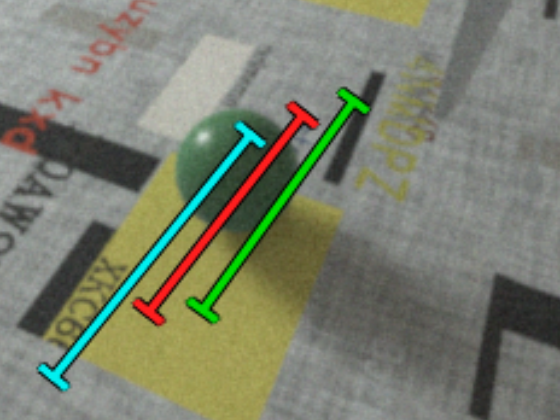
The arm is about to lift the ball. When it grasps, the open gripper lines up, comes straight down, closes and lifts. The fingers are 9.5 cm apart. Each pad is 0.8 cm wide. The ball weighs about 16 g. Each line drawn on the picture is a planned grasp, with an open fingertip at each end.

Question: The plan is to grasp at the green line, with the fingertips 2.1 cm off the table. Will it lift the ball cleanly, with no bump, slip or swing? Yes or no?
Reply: No
